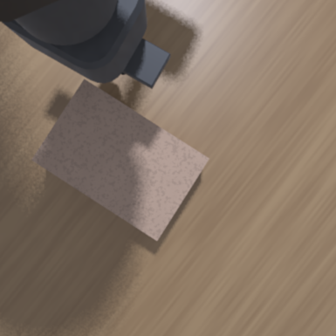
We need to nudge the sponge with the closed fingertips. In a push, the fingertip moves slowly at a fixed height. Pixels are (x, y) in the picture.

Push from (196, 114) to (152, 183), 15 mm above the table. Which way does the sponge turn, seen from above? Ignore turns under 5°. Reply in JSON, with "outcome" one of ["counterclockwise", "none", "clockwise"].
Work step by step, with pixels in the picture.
In the picture, it goes mostly down.
The center of mass is at (123, 158).
The push's line passes right of the center of mass.
Pushing down, right of the center of mass, turns it clockwise.
Answer: {"outcome": "clockwise"}
